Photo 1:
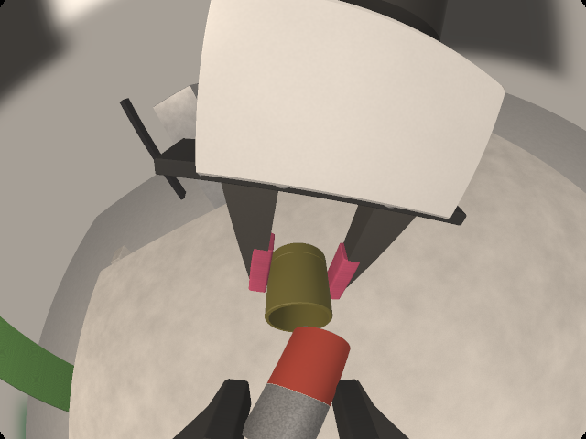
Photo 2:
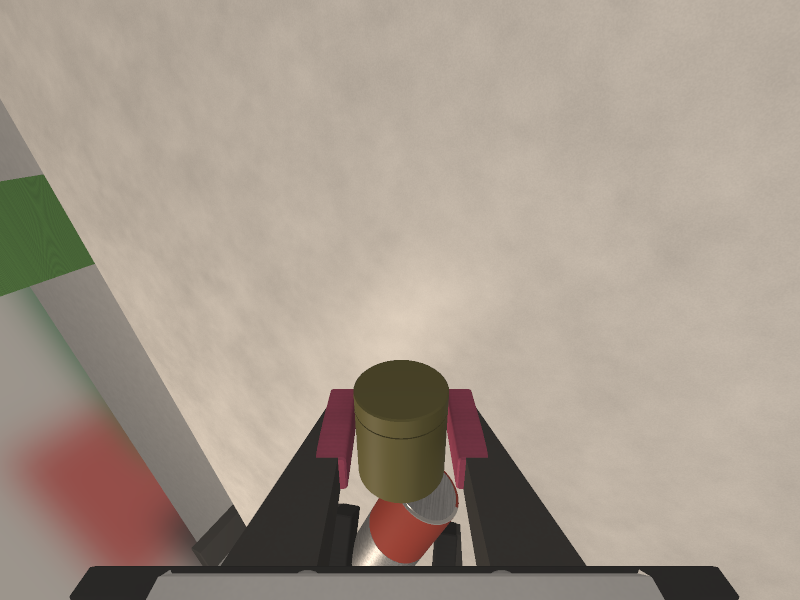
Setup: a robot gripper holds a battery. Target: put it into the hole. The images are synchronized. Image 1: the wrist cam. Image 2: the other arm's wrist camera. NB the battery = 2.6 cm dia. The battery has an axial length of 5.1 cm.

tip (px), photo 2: (427, 488)
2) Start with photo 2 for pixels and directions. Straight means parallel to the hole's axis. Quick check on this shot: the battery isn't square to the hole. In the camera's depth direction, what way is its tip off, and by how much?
Toward the camera, 2°
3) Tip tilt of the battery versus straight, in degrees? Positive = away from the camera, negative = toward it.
-2°
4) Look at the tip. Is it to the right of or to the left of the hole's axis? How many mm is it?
right, 10 mm
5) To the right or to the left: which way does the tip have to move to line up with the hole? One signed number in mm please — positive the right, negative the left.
-10
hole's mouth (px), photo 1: (298, 319)
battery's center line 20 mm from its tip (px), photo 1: (304, 381)
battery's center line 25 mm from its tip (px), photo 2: (401, 524)
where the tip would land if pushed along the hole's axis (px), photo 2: (428, 467)
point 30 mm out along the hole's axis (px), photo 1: (299, 383)
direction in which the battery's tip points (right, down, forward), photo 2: [0.38, -0.81, -0.44]
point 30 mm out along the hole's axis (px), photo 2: (401, 519)
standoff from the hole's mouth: 11 mm
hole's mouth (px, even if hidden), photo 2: (401, 465)
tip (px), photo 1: (321, 341)
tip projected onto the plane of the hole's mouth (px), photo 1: (319, 319)
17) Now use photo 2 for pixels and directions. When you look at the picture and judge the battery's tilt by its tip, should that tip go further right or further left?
The tip should go further left.
